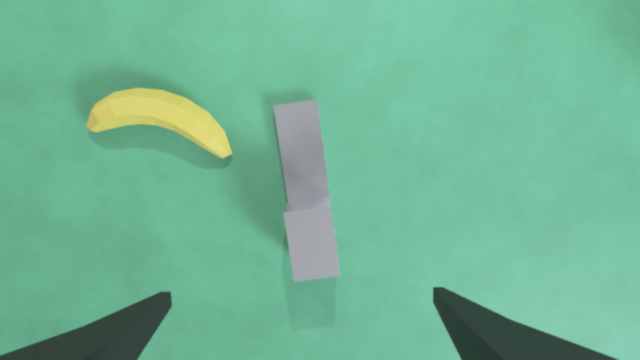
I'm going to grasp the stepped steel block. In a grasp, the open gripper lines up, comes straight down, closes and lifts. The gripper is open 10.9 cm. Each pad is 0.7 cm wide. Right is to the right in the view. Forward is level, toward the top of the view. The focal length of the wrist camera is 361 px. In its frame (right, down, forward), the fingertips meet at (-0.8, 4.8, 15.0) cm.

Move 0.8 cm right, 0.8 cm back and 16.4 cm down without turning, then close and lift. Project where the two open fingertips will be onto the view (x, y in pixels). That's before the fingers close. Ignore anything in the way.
(259, 214) and (384, 212)

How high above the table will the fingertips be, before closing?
1.8 cm

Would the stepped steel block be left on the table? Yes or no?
No

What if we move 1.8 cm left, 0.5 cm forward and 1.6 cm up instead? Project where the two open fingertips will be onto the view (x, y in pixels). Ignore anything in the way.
(104, 307) and (398, 302)

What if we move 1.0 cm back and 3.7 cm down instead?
(201, 281) and (410, 277)
